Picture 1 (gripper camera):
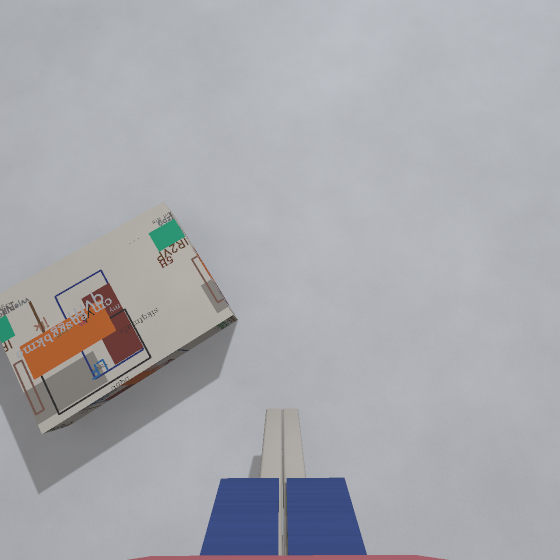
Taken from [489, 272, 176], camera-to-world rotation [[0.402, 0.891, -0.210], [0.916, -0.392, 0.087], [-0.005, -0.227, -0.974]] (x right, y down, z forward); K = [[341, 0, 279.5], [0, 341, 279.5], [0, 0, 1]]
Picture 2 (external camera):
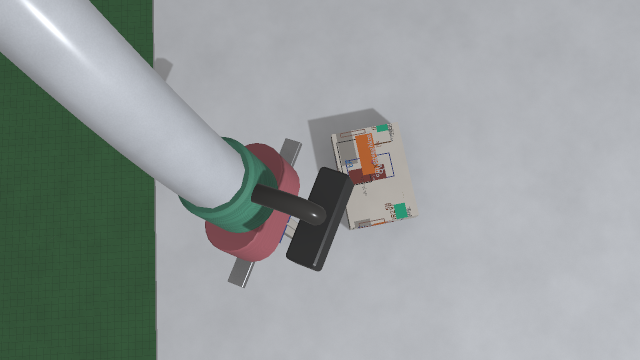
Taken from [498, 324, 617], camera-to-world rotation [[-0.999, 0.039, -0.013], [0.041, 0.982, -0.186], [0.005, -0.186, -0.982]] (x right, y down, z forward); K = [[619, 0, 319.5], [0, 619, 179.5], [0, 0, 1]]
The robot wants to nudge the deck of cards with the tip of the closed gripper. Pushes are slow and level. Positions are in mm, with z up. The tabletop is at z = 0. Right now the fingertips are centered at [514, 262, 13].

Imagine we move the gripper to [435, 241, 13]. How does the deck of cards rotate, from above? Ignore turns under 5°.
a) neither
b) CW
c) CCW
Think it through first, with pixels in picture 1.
The push goes from [282, 420] to [178, 280].
In picture 1, it goes mostly up.
The center of mass is at [117, 311]. Projected to the push's height, it's at [113, 310].
The push's line passes right of the center of mass.
Pushing up, right of the center of mass, turns it counterclockwise.
Answer: c

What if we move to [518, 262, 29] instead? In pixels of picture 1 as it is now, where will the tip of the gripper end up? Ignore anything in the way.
[286, 435]

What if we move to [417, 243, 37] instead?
[153, 231]

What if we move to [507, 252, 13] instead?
[256, 413]
